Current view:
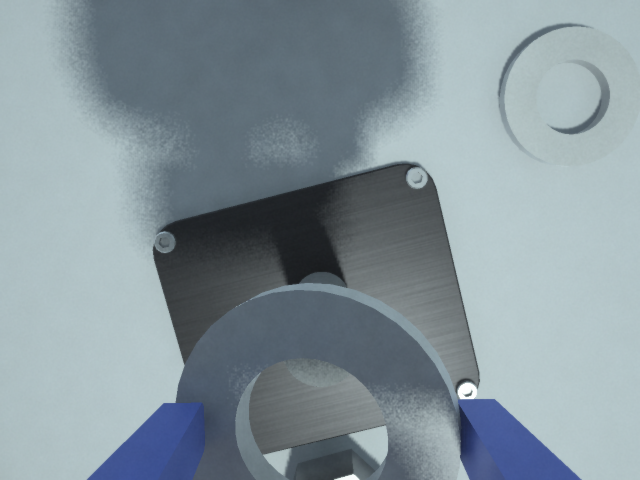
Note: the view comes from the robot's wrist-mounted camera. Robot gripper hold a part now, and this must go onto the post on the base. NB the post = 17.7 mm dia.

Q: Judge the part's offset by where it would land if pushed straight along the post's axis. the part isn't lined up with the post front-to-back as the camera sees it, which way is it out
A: forward, toward the camera
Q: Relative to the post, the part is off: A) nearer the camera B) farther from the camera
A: A
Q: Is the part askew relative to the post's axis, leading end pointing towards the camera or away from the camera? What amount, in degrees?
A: Towards, 1°
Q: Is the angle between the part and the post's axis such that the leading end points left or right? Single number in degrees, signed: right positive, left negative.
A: 14
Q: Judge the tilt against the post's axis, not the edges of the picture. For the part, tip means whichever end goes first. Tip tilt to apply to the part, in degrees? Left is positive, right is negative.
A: +14°
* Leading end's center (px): [318, 419]
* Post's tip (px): [320, 349]
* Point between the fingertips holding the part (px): [329, 422]
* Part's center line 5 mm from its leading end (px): [309, 434]
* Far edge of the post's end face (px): [319, 386]
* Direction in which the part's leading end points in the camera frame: [0.24, -0.11, 0.96]
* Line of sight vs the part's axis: 27°
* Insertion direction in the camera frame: [0.01, -0.11, 0.99]
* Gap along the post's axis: 48 mm
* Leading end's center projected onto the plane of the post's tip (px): [320, 332]
